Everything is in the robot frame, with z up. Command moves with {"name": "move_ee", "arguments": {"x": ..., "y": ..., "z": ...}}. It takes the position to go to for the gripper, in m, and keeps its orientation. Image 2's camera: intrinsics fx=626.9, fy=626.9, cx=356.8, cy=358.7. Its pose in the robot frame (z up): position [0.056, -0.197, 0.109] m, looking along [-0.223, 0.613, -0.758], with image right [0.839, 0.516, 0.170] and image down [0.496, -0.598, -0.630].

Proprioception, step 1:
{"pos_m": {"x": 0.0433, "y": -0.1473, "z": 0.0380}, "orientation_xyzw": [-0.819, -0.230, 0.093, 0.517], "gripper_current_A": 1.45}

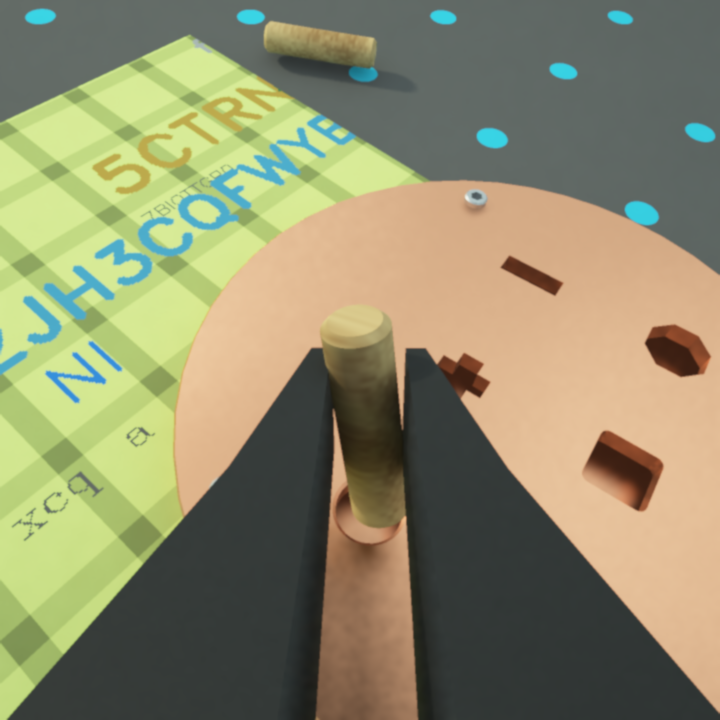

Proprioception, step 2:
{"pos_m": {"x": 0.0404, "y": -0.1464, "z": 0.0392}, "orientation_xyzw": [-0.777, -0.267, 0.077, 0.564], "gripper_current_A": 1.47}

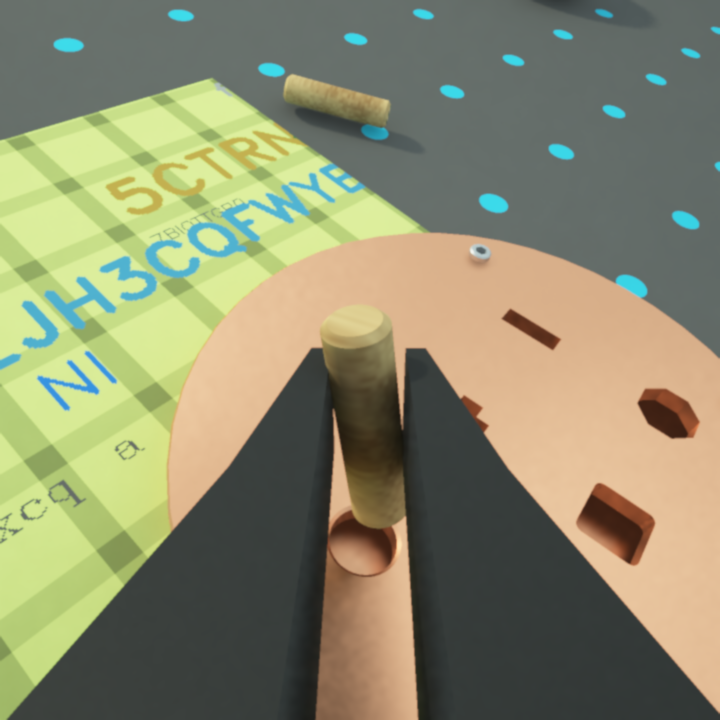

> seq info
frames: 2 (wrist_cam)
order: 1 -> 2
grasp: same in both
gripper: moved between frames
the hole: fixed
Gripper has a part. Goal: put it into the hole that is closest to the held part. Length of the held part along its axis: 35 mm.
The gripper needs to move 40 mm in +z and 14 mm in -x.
{"name": "move_ee", "arguments": {"x": 0.0264, "y": -0.1464, "z": 0.0792}}
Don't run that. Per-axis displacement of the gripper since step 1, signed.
{"x": -0.0029, "y": 0.0009, "z": 0.0012}
